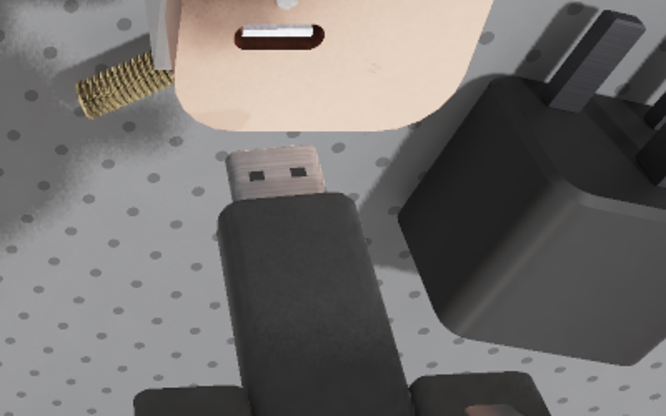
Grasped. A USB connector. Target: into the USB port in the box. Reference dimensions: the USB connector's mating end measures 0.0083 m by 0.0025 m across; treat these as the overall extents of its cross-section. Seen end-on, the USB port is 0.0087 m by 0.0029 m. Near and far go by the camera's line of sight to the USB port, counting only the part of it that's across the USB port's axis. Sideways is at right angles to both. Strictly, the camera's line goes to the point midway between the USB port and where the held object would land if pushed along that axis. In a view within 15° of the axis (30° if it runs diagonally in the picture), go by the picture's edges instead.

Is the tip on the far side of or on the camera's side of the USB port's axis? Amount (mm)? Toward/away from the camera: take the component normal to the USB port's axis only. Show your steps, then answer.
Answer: Tip at [269, 154], USB port at [279, 37]
Gap along the axis ≈ 10.2 mm
Pushed straight in, it lands at [252, 91]
Its miss has a component of 42.8 px away from the camera
Scale that way ≈ 8.3 px/mm
Offset = 42.8 / 8.3 = 5.2 mm
=> 5.2 mm to the far side

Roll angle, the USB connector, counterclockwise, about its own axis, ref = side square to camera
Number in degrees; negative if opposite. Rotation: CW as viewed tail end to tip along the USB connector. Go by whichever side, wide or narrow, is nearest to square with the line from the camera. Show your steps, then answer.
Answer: Across its tip, its midline runs from [225, 158] to [315, 150]
Square to the camera, that would run from [225, 164] to [315, 144]
So it's rolled about 13° clockwise
=> -13

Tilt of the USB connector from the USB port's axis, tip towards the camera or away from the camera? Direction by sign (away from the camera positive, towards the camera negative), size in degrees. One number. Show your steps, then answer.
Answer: If it were straight, the USB connector would be seen about 41° from end-on
It's seen about 52° from end-on
Its tail end leans 52 - 41 = 11° away from the camera, so its tip points towards the camera
=> -11

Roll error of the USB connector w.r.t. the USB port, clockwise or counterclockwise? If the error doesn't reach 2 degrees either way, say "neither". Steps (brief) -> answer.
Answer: Across its tip, its midline runs from [225, 158] to [315, 150]
Matched to the USB port, that would run from [225, 155] to [314, 153]
So it's rolled about 6° counterclockwise
=> counterclockwise

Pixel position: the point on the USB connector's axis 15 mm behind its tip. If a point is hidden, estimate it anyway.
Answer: [300, 293]

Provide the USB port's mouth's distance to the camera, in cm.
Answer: 9.0 cm

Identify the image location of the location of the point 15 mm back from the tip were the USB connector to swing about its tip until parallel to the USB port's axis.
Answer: [301, 272]
